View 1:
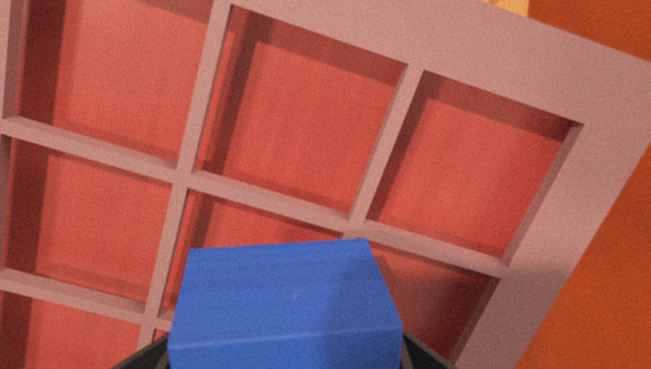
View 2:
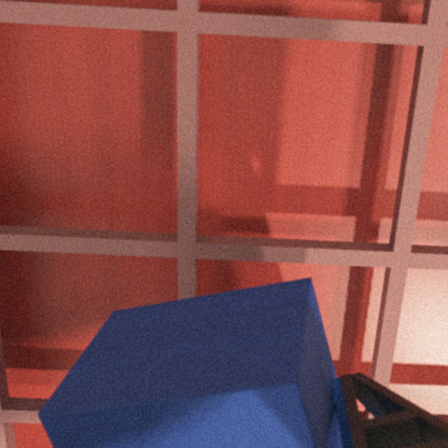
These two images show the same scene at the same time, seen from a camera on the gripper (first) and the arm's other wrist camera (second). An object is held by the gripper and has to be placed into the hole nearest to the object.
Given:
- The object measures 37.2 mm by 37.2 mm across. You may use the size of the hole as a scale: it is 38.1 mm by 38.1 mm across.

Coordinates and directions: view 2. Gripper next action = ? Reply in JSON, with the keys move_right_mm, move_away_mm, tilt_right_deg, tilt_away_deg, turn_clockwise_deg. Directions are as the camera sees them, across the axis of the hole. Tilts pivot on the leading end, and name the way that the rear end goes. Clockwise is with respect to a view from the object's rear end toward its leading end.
{"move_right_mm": 9.8, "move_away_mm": 0.1, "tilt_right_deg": 8, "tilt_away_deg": 0, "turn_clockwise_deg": 18}
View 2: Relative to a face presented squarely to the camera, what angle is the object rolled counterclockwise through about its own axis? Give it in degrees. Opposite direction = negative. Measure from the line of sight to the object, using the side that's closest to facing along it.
29
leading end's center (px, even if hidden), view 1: [282, 312]
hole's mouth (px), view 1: [247, 277]
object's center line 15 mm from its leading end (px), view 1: [286, 361]
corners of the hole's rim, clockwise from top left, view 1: [187, 187], [344, 233], [298, 354], [156, 318]
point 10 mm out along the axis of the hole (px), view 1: [240, 301]
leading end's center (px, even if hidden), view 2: [237, 379]
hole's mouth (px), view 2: [286, 346]
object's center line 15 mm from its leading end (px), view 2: [220, 436]
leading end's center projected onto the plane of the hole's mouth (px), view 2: [239, 346]
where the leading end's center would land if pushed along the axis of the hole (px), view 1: [285, 285]
